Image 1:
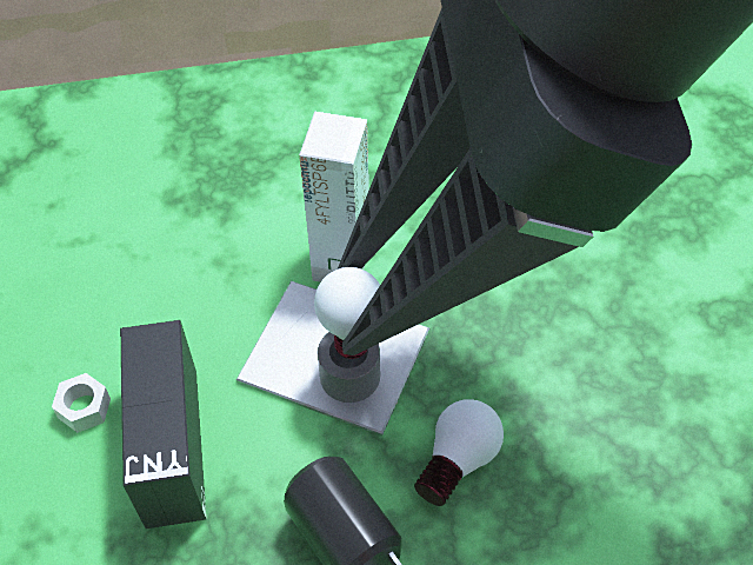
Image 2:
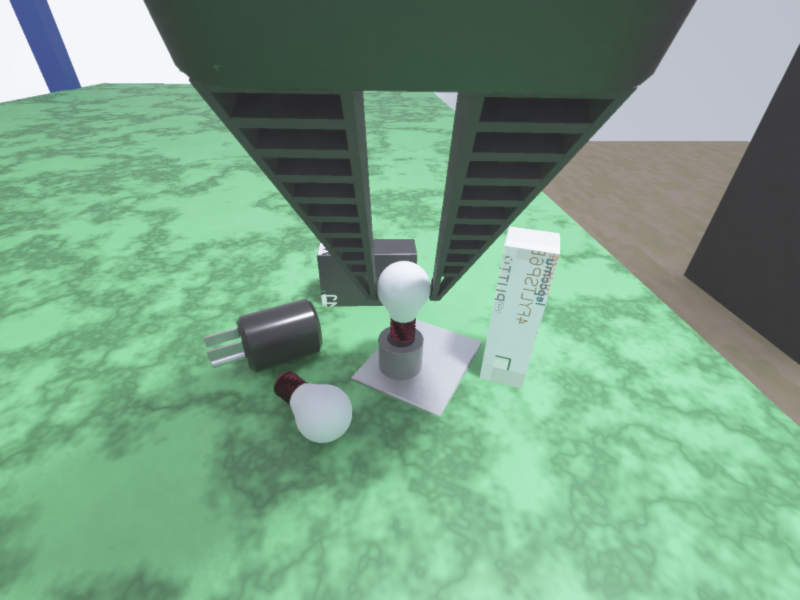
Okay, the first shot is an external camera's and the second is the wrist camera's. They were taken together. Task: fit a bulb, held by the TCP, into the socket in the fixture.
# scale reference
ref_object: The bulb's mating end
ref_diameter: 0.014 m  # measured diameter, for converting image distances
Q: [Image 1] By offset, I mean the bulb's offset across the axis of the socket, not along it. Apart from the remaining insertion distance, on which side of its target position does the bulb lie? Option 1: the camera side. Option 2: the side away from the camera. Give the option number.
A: 2

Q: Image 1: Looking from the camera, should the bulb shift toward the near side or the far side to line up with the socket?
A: Near side

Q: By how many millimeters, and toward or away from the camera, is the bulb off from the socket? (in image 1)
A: 0.9 mm away from the camera.

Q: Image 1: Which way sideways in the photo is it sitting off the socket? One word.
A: right

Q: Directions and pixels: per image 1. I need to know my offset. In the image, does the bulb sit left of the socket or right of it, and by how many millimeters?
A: Right of it, 1.6 mm
